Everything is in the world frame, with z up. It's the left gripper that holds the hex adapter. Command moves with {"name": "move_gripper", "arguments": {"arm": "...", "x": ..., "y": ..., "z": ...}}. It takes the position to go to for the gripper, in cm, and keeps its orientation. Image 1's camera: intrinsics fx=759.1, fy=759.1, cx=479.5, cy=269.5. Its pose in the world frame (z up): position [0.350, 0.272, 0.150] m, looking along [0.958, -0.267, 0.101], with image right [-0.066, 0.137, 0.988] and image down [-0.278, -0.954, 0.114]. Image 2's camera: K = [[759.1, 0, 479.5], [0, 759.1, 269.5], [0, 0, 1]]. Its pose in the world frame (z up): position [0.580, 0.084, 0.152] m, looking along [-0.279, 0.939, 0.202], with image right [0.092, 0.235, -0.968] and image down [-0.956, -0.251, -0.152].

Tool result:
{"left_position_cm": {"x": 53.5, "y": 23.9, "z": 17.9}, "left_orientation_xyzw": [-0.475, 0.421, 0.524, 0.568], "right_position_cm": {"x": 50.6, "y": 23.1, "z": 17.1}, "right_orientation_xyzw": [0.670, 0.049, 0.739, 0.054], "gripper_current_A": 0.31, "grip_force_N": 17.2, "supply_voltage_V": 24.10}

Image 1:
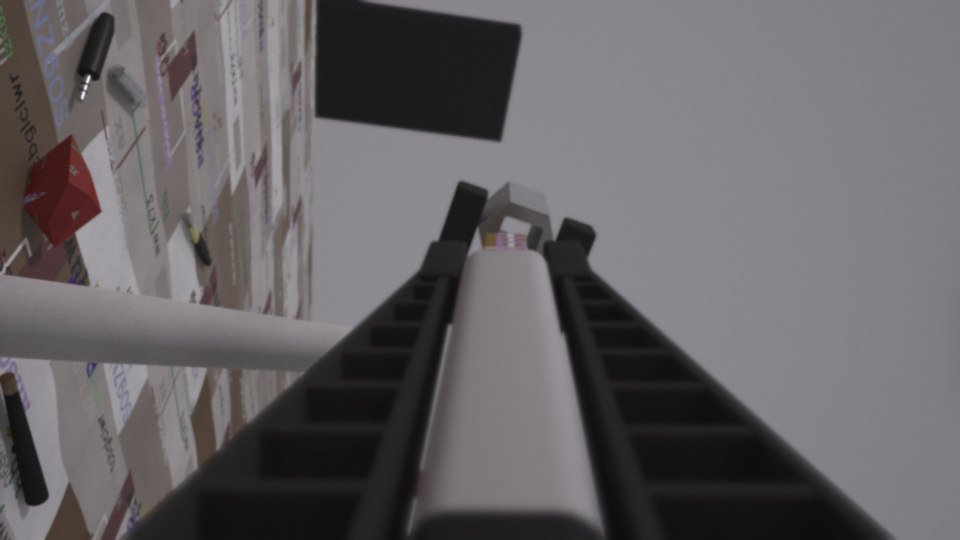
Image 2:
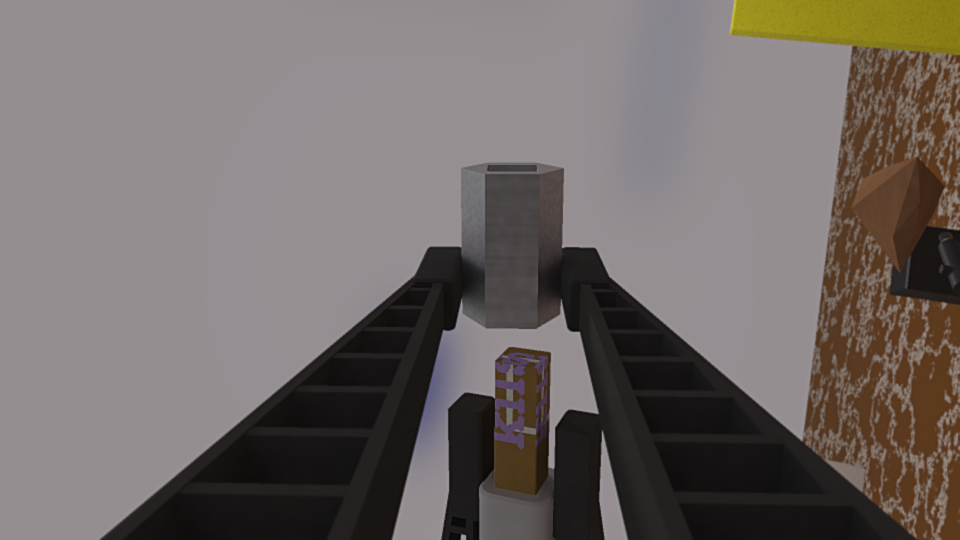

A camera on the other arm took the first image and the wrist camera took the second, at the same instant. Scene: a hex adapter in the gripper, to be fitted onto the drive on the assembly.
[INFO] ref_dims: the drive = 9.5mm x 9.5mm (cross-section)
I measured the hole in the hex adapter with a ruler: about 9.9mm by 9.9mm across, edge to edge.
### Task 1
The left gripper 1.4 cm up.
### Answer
{"name": "move_gripper", "arguments": {"arm": "left", "x": 53.5, "y": 23.9, "z": 19.3}}

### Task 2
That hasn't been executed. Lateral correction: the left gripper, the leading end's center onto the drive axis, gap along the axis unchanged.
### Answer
{"name": "move_gripper", "arguments": {"arm": "left", "x": 53.5, "y": 23.8, "z": 17.6}}
